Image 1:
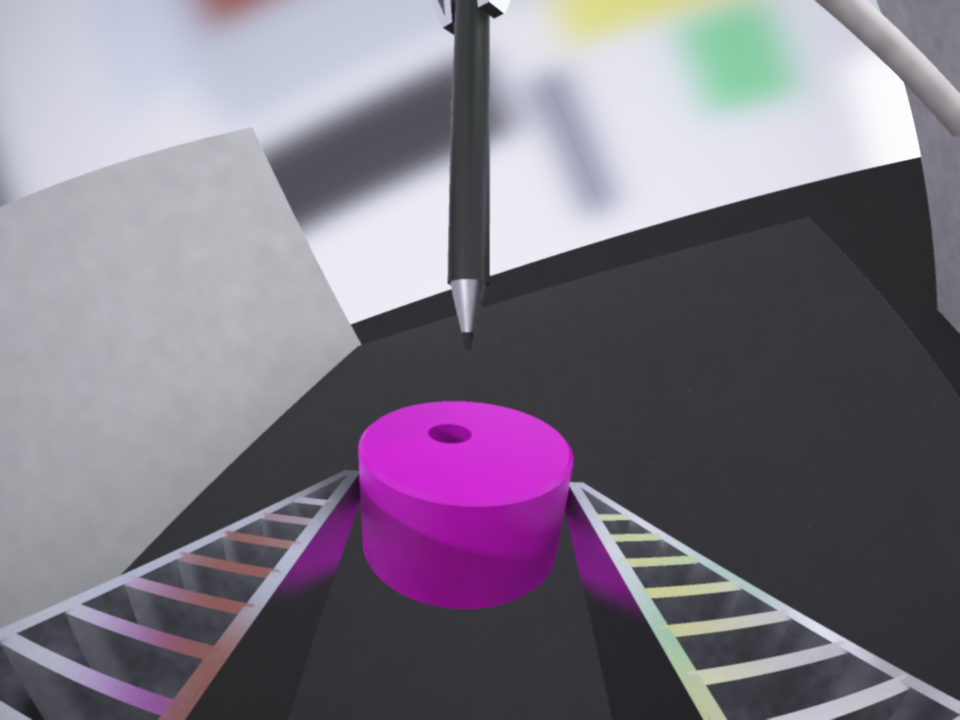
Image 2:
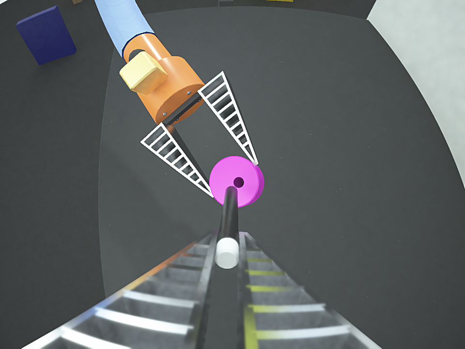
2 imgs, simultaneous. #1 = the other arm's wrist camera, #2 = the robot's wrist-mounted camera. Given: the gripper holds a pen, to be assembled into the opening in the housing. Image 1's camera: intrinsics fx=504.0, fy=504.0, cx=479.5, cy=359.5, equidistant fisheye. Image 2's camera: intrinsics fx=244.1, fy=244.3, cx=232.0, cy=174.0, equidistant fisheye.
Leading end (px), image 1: [468, 349]
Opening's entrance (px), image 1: [449, 433]
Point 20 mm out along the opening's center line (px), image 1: [454, 353]
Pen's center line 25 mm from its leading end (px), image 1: [469, 244]
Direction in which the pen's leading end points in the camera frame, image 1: [-0.01, 1.00, -0.06]
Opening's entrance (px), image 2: [238, 182]
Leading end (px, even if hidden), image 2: [231, 186]
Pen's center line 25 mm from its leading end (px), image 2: [231, 195]
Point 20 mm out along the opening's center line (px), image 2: [232, 181]
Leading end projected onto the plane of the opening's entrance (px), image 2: [238, 186]
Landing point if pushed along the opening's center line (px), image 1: [462, 428]
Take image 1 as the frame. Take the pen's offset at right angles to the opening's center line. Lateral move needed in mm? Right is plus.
-3.0 mm
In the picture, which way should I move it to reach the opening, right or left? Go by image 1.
left
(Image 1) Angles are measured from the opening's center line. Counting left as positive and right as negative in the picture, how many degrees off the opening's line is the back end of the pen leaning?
3°
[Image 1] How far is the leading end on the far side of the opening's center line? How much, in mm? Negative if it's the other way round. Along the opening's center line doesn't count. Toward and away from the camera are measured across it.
3.1
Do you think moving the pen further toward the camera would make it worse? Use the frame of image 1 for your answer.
No
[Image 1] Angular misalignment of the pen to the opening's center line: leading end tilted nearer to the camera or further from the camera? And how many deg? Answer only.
Nearer, 22 deg
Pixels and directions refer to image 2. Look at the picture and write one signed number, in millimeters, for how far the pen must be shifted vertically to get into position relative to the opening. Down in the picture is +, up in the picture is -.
-4.3 mm
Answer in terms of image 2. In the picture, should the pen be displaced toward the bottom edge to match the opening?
No
